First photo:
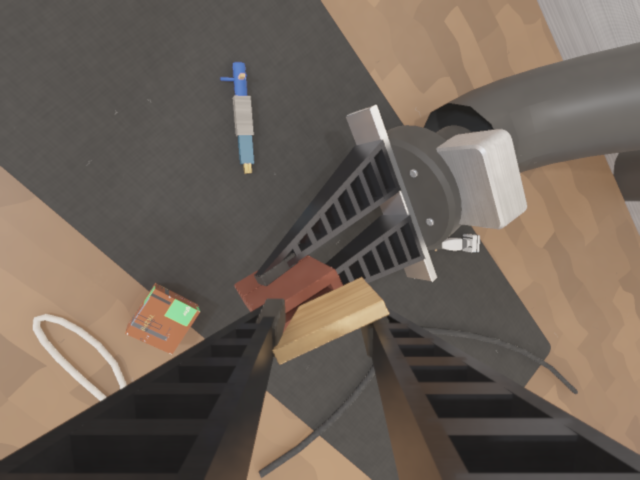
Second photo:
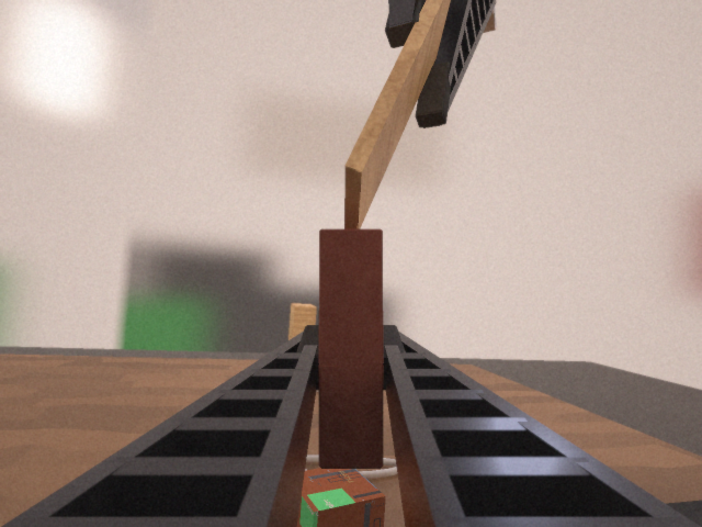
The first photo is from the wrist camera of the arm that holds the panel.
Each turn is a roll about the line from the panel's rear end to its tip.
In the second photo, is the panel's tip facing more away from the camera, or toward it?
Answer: Toward
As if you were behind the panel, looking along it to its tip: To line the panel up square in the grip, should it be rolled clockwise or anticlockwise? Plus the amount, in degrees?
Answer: Clockwise, 25°
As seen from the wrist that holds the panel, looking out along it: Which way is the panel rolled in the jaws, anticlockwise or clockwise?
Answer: Anticlockwise
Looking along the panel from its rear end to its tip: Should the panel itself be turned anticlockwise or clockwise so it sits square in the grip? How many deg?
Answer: Clockwise, 25°
